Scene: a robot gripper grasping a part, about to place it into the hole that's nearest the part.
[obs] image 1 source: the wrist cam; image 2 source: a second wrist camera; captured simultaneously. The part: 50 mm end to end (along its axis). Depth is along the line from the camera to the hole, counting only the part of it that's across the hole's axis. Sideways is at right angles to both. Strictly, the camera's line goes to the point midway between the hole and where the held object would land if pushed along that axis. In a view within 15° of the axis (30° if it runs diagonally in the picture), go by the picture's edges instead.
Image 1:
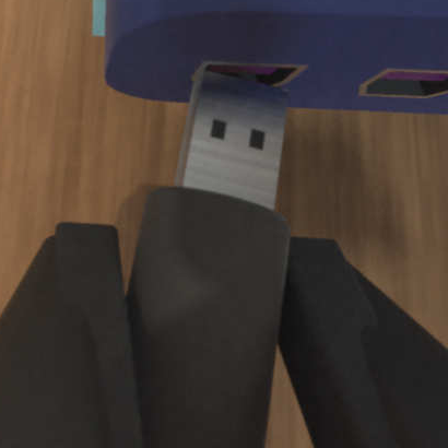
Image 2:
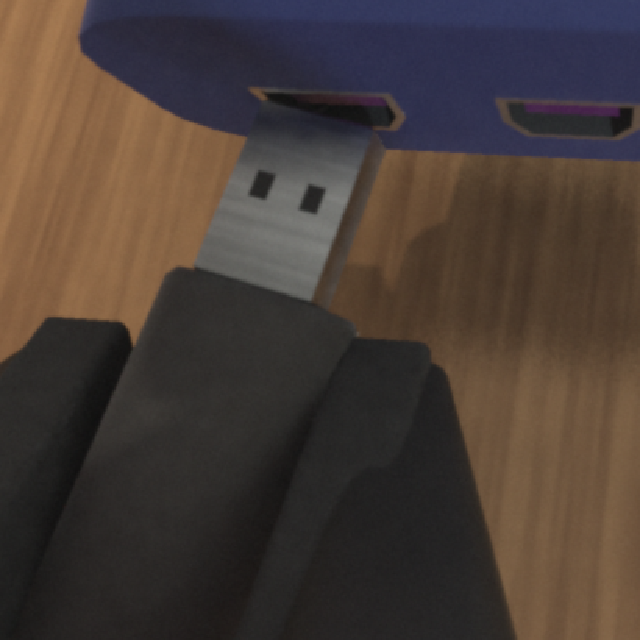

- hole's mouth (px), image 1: (241, 77)
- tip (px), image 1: (234, 90)
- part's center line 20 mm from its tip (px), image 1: (201, 294)
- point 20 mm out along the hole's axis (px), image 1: (254, 291)
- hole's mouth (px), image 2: (336, 110)
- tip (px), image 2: (332, 129)
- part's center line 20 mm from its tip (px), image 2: (219, 420)
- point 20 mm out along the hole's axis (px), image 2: (292, 415)
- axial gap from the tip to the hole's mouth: 0.0011 m
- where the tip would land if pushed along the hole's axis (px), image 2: (334, 114)
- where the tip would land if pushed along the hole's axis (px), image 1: (234, 80)
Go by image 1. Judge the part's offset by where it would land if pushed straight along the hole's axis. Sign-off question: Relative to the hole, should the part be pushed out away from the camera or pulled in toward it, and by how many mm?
In toward the camera, 0.9 mm
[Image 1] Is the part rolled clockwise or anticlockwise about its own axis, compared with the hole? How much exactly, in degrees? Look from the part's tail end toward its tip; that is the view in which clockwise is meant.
1.5 degrees clockwise
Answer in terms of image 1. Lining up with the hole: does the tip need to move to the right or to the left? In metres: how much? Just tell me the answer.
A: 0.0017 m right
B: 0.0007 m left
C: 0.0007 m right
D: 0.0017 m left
C
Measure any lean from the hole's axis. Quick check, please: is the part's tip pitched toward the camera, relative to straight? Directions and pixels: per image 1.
No
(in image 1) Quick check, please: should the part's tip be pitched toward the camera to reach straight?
Yes
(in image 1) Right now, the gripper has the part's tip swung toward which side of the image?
Right
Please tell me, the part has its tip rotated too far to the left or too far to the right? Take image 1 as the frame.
Too far to the right.
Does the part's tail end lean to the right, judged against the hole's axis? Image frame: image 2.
no
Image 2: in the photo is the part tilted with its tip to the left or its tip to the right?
right
